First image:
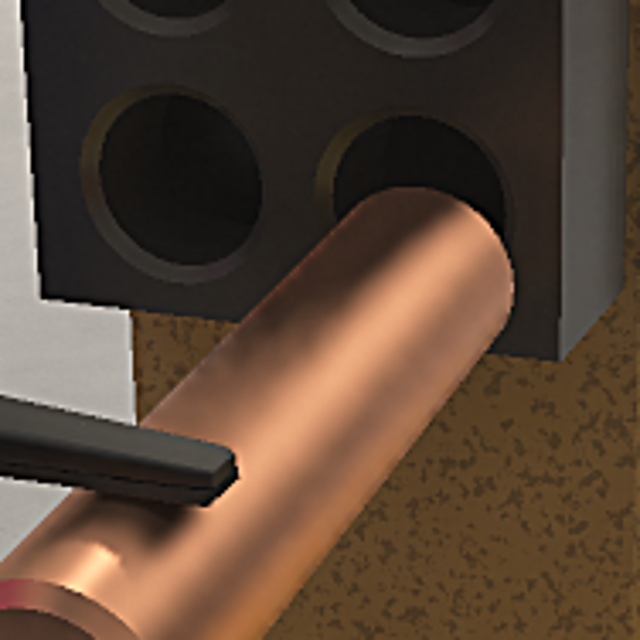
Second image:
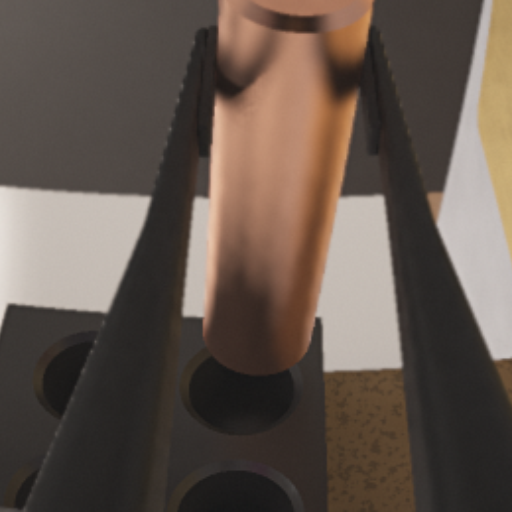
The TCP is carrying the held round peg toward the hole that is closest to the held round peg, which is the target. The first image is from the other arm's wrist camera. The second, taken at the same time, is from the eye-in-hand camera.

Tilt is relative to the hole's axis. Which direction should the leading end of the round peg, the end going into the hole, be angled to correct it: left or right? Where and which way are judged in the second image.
right
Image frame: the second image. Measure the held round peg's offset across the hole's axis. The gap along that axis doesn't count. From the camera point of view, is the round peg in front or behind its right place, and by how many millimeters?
Behind, 6.4 mm
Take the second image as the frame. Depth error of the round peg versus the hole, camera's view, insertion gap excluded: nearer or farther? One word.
farther
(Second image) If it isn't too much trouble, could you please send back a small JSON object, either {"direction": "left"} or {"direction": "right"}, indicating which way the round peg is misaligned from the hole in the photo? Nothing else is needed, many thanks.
{"direction": "right"}
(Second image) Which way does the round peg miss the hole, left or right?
right
